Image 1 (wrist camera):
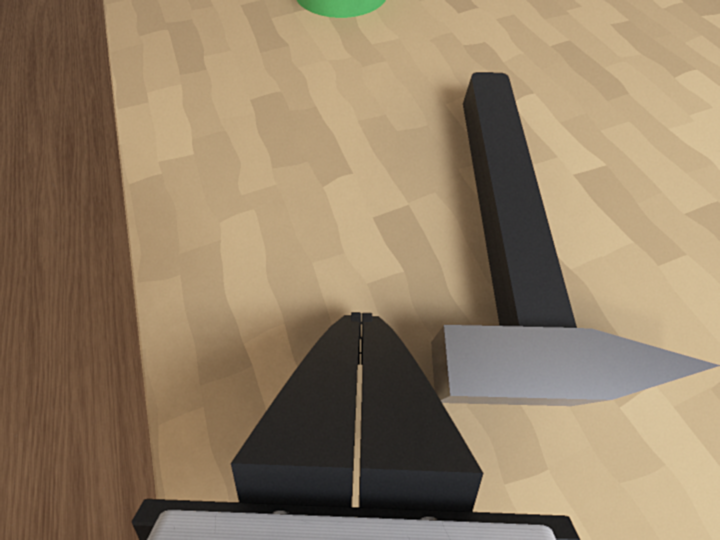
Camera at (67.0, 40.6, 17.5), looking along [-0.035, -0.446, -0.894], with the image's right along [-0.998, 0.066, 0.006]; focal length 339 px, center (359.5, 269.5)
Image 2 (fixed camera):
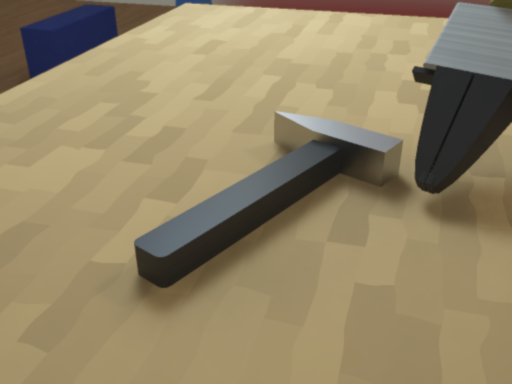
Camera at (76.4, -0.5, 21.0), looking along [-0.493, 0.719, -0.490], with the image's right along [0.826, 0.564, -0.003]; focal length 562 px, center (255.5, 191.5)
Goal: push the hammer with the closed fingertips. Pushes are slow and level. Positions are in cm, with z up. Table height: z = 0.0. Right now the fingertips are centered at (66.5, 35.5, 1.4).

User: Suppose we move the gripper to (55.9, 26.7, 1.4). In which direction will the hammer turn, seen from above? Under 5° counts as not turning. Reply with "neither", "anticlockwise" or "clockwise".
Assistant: clockwise

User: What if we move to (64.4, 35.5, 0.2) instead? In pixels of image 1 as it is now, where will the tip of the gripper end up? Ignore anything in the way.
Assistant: (401, 328)

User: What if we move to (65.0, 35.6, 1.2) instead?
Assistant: (391, 323)

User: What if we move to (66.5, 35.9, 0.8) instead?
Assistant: (361, 333)

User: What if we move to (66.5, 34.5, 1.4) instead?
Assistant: (360, 305)
